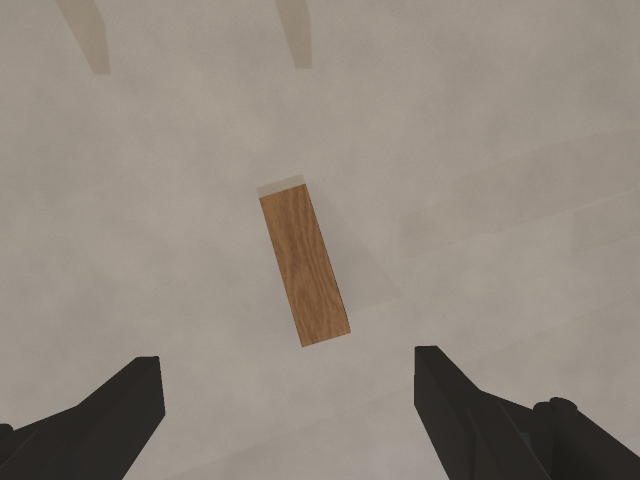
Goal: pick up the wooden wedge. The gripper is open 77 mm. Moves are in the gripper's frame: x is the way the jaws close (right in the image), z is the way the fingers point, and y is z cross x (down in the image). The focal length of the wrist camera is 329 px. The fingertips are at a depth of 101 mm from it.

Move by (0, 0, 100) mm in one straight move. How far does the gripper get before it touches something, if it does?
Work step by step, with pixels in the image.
Path of the gripper's tip: (288, 381) to (301, 286)
Height above the table: 72 mm to -28 mm
After 73 mm, a finger hits the table at (373, 281).
Answer: About 73 mm

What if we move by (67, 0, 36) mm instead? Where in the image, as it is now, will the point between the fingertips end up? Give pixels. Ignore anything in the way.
(455, 325)

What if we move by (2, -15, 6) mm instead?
(293, 326)
